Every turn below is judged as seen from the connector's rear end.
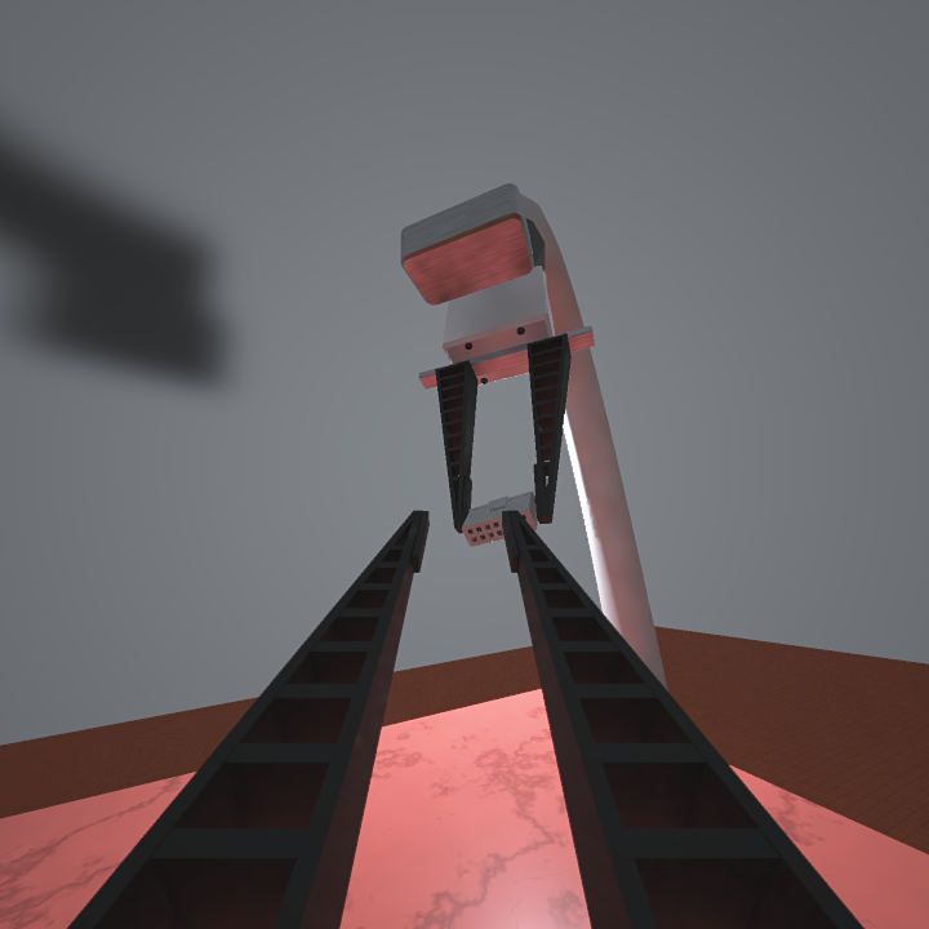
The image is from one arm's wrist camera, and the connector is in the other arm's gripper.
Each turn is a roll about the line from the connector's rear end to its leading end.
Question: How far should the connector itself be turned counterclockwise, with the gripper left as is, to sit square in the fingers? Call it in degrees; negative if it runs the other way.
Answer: 9
